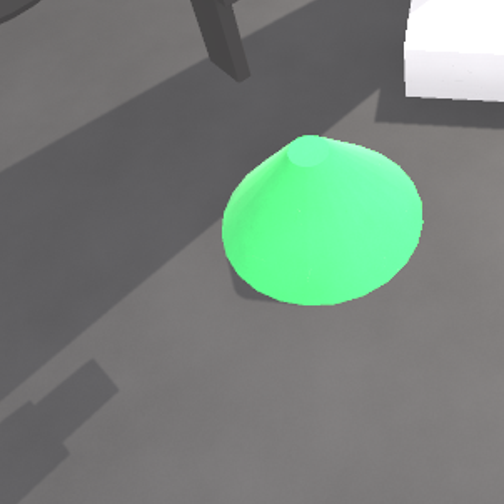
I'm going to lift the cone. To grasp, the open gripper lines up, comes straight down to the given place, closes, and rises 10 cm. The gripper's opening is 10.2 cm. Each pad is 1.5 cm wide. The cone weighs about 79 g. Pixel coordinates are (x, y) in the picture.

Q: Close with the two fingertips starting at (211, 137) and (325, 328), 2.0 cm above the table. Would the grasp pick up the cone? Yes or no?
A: No
